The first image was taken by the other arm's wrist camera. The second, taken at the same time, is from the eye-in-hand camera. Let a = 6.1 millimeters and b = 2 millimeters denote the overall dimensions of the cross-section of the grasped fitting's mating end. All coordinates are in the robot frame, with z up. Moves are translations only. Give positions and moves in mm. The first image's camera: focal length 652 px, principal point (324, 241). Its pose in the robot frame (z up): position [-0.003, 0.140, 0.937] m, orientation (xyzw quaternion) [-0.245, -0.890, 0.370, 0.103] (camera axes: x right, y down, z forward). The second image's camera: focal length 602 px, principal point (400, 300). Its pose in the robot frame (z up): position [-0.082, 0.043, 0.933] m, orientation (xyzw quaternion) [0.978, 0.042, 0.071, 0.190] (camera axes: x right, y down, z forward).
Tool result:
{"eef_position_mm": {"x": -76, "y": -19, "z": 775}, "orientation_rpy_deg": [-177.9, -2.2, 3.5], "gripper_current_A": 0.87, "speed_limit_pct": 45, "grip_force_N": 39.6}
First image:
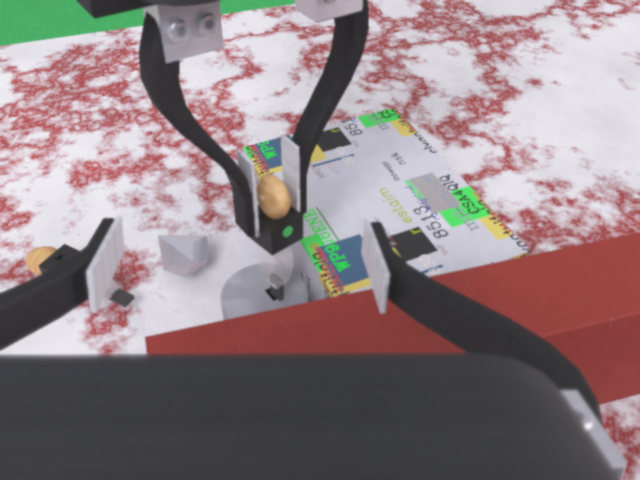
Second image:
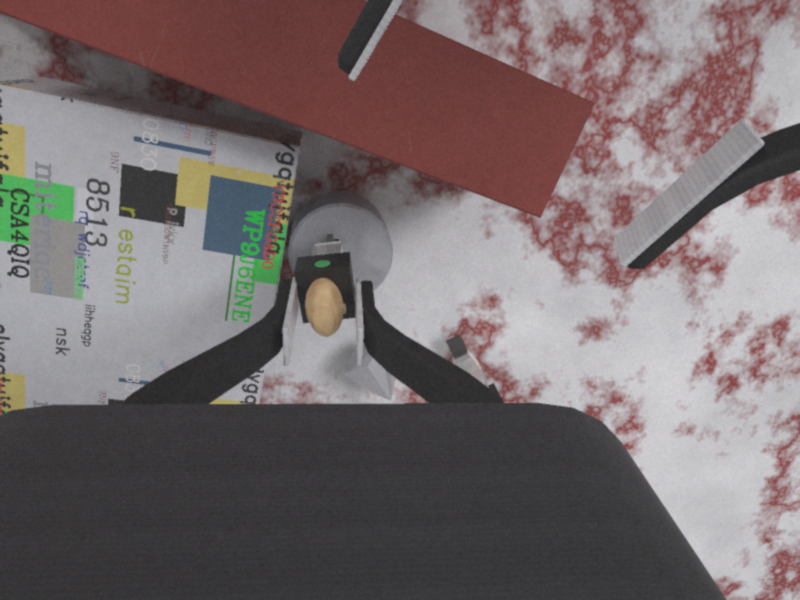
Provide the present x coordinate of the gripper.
-76 mm
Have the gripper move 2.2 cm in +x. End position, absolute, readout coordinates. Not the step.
{"x": -54, "y": -19, "z": 775}
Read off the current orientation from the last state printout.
[-177.9, -2.2, 3.5]
